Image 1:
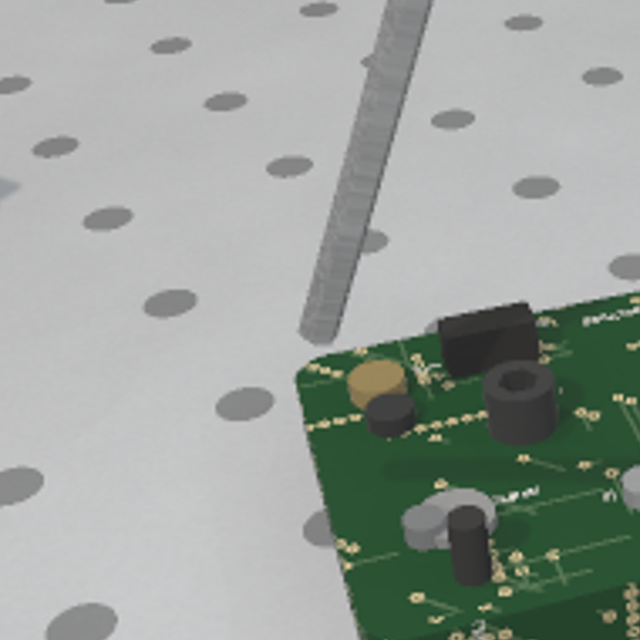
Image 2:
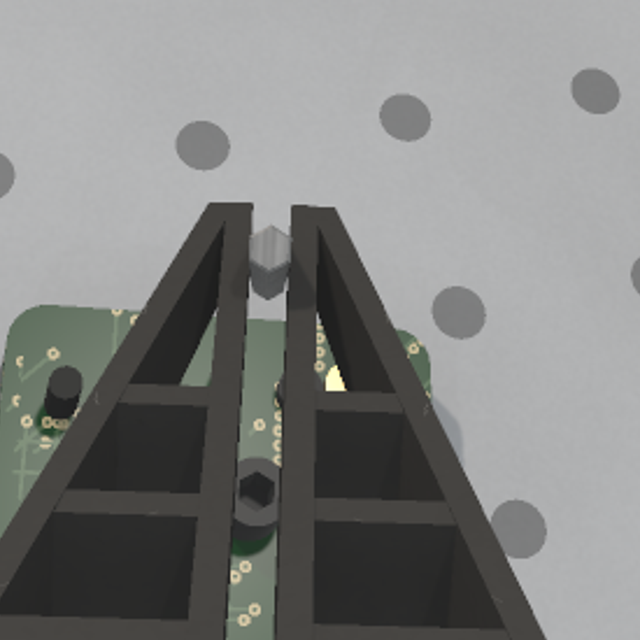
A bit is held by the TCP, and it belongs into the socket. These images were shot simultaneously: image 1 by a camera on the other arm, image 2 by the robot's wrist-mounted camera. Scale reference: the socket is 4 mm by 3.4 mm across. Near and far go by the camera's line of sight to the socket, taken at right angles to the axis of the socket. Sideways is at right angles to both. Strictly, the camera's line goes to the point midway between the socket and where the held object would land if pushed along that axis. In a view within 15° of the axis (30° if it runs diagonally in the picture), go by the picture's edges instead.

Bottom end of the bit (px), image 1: [317, 335]
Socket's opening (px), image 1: [518, 380]
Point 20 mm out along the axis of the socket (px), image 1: [498, 191]
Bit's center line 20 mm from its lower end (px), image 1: [370, 142]
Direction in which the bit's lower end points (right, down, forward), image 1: [-0.35, 0.74, 0.57]
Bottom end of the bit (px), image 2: [268, 282]
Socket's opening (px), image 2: [256, 491]
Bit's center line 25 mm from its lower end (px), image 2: [269, 269]
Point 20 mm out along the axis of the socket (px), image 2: [292, 423]
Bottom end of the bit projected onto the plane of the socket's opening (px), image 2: [252, 319]
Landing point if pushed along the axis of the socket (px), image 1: [334, 425]
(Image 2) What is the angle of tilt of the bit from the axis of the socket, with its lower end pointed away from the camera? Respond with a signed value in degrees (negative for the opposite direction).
21.6
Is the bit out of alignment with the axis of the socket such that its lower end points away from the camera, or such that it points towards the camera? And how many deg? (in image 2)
21.6° away
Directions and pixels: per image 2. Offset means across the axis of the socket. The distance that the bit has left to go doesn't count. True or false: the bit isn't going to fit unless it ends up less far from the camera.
True
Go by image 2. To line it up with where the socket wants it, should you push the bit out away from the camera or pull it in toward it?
Pull in
